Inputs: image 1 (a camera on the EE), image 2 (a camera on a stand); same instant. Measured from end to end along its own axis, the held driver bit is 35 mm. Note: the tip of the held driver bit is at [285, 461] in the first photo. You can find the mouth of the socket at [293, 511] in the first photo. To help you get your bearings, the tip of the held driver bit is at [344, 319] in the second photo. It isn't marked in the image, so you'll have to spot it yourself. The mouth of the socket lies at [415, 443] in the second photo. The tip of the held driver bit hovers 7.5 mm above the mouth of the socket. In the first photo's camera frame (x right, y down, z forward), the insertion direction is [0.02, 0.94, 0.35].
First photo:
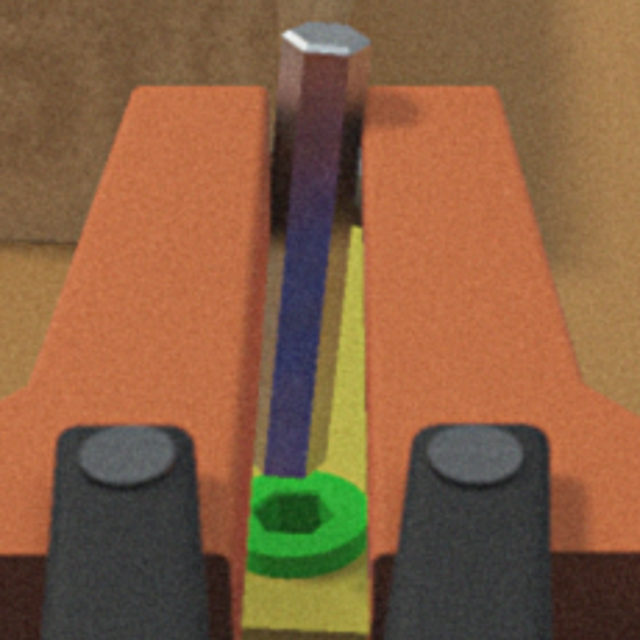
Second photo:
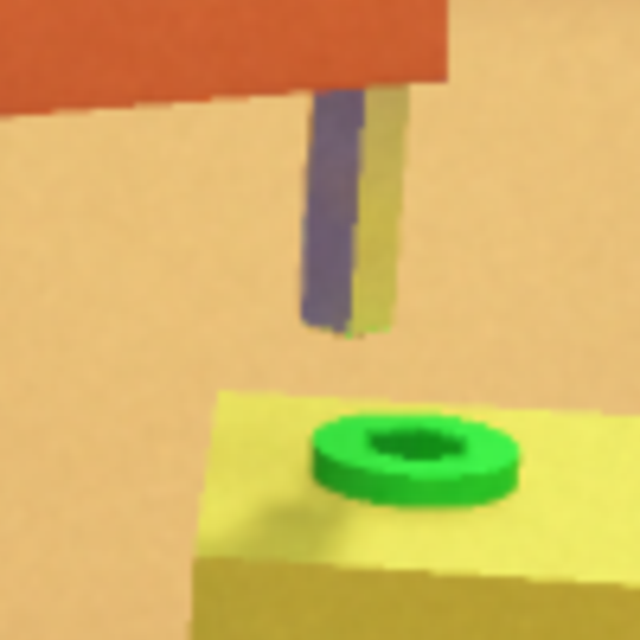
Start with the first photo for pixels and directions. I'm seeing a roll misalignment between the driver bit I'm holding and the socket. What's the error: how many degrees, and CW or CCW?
6° CCW
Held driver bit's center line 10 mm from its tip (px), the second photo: [355, 163]
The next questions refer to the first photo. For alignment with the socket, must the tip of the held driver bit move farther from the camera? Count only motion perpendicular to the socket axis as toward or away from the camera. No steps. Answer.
Yes
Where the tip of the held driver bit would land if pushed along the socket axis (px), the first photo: [287, 544]
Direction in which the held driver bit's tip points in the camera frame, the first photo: [-0.10, 0.93, 0.36]
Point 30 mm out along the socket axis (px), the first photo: [282, 164]
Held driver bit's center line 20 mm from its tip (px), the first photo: [308, 223]
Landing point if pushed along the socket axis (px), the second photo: [337, 439]
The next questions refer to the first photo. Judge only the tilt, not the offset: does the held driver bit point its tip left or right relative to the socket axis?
Left
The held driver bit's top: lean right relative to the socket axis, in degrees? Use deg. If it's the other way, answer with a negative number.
7
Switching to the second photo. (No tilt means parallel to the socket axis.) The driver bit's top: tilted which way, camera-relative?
Toward the camera.
